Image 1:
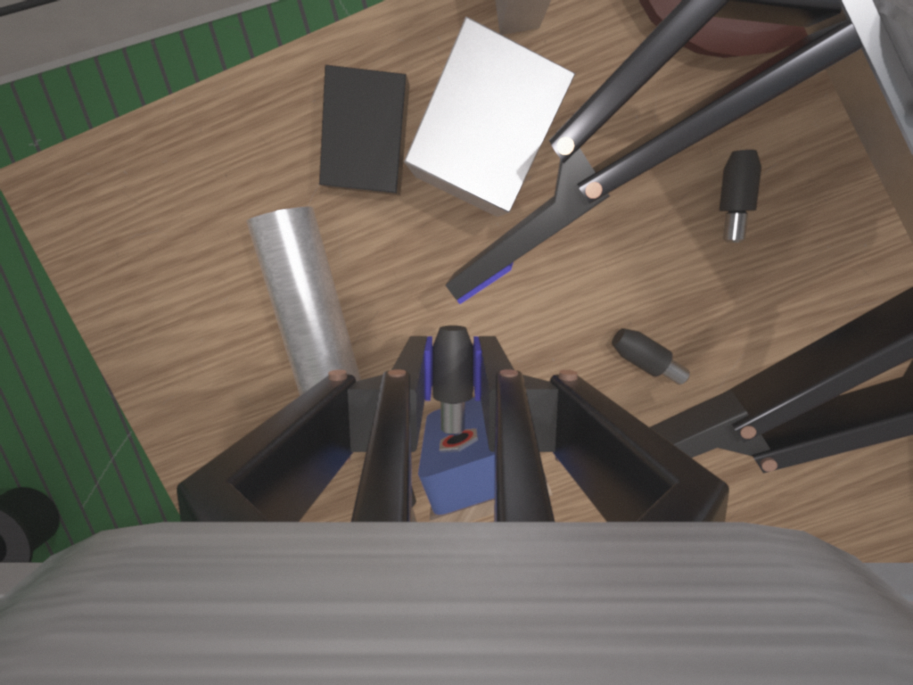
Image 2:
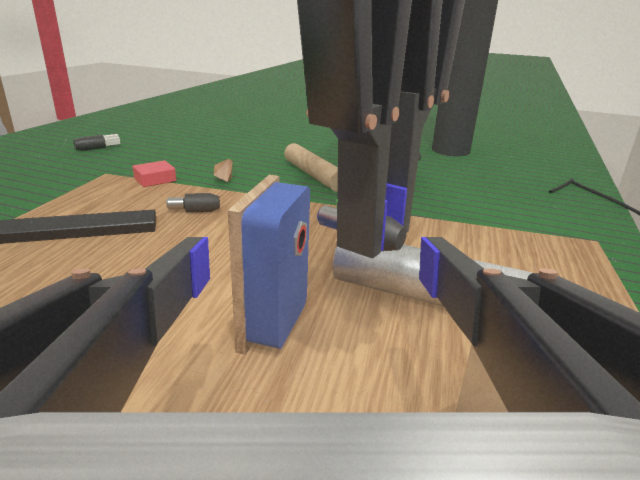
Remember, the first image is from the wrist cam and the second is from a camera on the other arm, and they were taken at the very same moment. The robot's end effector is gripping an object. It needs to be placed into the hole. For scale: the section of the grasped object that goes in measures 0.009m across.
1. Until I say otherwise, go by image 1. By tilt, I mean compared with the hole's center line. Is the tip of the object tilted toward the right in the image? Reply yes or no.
no

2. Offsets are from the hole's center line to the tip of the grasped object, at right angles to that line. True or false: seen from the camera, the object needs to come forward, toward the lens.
False

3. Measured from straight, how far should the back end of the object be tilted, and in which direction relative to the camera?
4°, away from the camera

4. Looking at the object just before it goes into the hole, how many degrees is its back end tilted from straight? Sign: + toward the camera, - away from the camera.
+4°
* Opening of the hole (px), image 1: [457, 438]
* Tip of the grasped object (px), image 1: [452, 431]
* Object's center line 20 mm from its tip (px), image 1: [452, 380]
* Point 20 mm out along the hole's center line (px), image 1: [440, 393]
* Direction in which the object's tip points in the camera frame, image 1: [0.00, 0.97, 0.23]
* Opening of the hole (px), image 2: [301, 239]
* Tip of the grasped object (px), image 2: [321, 214]
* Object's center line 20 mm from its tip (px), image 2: [359, 226]
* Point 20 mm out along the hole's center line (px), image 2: [343, 246]
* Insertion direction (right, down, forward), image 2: [-0.96, -0.16, 0.24]
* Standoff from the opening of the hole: 9.2 mm
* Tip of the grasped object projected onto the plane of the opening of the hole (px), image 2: [301, 211]
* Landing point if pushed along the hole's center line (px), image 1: [461, 453]

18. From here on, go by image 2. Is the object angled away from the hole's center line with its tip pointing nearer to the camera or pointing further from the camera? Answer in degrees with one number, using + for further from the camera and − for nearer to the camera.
18

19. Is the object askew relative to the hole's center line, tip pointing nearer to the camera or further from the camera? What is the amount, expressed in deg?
18° further
